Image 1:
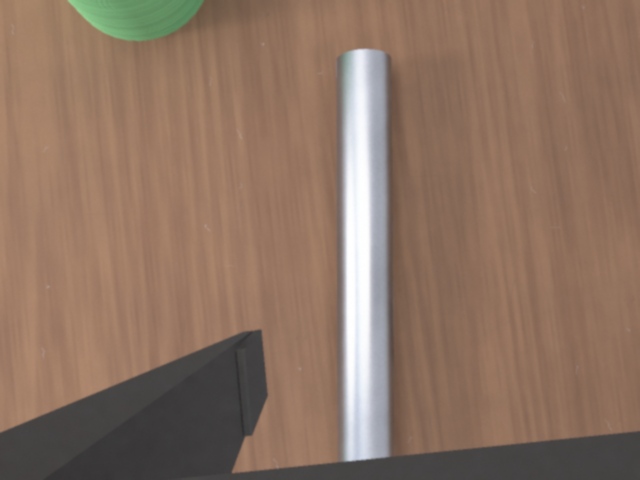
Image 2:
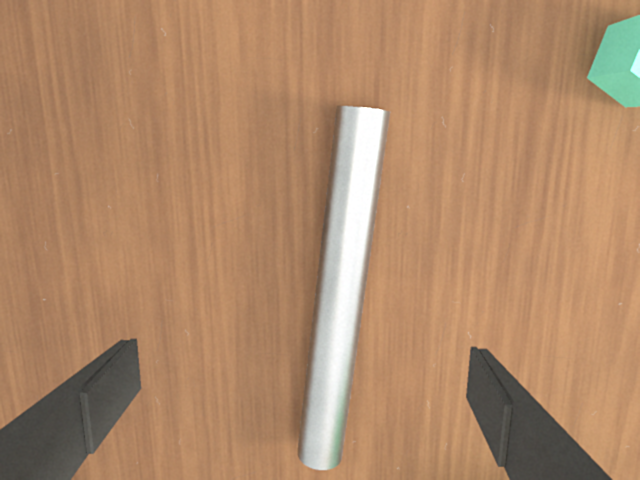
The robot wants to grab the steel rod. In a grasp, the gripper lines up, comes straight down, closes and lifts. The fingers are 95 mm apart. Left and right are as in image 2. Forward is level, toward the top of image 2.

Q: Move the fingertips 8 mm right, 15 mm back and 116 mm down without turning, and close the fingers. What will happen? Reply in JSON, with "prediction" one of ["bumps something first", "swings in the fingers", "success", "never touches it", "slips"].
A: {"prediction": "success"}

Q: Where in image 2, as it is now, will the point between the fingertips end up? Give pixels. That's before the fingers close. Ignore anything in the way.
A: (333, 284)
